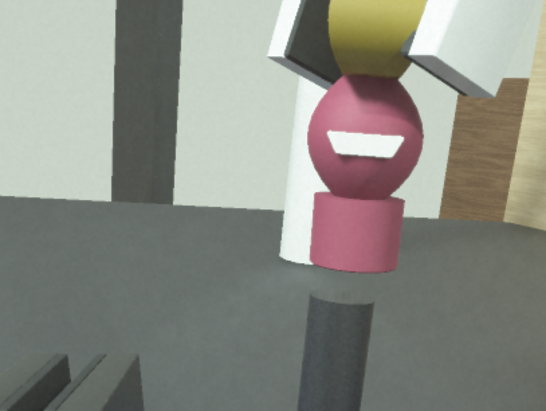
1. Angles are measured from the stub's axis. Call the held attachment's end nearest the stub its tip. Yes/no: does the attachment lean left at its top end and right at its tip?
yes

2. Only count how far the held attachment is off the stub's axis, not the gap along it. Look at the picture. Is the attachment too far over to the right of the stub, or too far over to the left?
right

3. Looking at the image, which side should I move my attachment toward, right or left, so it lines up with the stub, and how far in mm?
Left, 2 mm

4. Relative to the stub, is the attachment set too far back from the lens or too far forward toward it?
Too far forward toward the lens, 8 mm.

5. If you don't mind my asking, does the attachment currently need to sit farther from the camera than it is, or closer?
farther

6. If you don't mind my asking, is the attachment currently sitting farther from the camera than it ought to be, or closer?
closer
